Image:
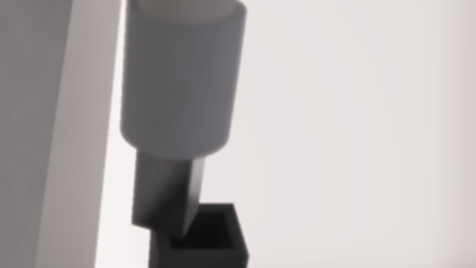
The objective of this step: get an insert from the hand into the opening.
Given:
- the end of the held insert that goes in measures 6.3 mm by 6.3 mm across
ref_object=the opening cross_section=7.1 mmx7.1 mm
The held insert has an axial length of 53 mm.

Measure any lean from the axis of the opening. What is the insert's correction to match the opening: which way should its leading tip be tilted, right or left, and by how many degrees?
Right, 2 degrees
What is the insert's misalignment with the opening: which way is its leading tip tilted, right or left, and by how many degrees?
Left, 2 degrees
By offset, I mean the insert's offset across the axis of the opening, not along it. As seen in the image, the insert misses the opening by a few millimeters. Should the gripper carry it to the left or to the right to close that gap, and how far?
To the right, 4.0 mm
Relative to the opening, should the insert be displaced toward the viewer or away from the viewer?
Toward the viewer
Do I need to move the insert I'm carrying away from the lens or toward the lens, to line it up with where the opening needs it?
I need to move it toward the lens.
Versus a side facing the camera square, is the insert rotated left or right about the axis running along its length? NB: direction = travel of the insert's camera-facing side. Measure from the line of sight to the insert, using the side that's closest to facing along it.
left
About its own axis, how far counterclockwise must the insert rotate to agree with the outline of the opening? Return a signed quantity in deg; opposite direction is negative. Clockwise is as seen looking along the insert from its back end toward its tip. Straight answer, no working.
24
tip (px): [165, 217]
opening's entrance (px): [198, 228]
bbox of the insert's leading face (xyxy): [130, 197, 198, 240]
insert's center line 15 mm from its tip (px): [177, 102]
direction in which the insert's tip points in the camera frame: [-0.03, 0.82, 0.57]
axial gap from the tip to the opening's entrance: 0.2 mm
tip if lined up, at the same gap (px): [198, 226]
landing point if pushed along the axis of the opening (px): [165, 219]
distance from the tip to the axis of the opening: 4.2 mm
